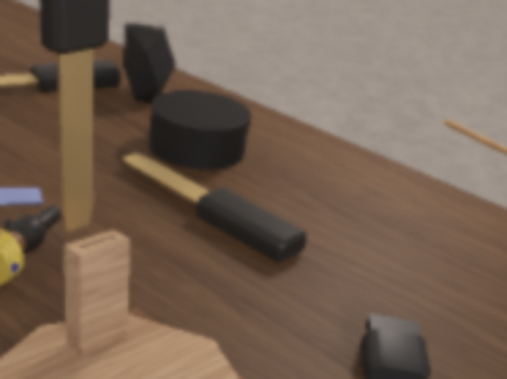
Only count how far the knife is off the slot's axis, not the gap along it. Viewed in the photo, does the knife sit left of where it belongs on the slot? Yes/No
Yes

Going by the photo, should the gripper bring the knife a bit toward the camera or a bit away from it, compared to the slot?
A bit toward the camera, 10.1 mm.

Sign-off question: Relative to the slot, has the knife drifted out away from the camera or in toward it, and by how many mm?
Out away from the camera, 10.1 mm

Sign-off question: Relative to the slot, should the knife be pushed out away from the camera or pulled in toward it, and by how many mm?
In toward the camera, 10.1 mm
